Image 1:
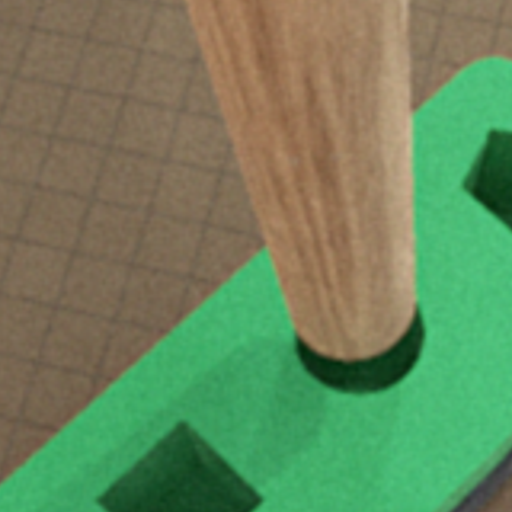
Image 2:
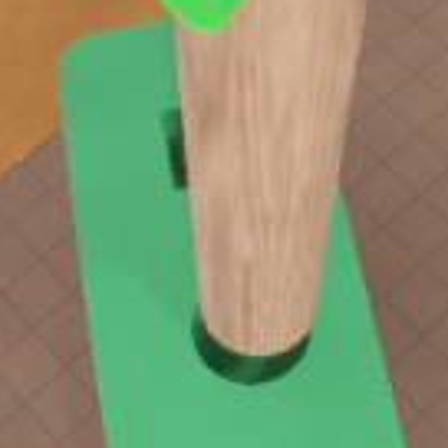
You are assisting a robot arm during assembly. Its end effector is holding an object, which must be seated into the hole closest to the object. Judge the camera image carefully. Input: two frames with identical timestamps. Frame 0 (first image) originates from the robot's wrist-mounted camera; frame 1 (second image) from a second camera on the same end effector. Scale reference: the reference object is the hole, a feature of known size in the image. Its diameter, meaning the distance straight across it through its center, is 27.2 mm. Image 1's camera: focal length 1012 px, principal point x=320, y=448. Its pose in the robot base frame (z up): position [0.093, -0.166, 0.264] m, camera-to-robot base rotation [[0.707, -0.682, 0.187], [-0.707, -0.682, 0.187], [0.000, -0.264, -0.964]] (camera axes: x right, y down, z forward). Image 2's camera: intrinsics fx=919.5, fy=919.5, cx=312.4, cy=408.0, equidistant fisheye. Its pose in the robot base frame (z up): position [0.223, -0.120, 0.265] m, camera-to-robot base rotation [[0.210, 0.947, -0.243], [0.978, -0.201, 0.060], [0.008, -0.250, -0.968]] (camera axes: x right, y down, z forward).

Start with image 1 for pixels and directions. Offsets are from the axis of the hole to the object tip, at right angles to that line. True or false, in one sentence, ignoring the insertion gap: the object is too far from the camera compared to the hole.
True, it is too far from the camera.
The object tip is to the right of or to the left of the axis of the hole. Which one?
left
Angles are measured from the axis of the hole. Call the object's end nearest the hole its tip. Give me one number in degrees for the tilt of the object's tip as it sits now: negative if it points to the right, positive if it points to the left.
-6°
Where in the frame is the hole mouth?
x=358, y=331
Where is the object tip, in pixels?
x=351, y=299
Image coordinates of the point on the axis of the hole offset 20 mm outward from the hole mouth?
x=362, y=291
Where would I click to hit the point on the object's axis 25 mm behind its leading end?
x=340, y=239
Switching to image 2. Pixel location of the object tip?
x=258, y=302
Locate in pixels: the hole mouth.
x=251, y=326
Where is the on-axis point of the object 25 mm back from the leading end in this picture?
x=260, y=244
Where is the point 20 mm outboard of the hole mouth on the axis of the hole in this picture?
x=246, y=293
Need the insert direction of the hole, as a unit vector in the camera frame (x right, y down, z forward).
[-0.01, 0.25, 0.97]
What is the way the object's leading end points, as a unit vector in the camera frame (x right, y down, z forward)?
[-0.07, 0.33, 0.94]
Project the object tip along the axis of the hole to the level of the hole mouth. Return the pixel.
x=261, y=323
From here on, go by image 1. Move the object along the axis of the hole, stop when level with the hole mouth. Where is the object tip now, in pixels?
x=349, y=325
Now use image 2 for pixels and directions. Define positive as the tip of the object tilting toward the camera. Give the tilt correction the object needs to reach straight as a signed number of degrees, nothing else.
-4
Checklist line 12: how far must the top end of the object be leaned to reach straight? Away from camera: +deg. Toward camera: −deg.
-4°
